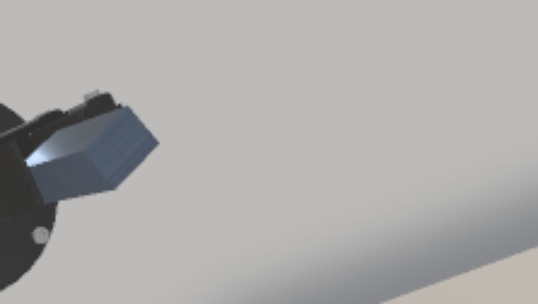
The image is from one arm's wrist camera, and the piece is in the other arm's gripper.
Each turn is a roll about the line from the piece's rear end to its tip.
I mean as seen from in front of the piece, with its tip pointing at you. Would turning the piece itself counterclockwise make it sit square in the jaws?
No
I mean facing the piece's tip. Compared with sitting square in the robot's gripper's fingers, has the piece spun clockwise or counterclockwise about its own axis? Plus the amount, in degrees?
19° counterclockwise
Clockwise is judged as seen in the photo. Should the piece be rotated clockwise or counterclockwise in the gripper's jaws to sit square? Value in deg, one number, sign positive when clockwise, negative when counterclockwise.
+19
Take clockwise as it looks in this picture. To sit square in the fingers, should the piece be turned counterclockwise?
No
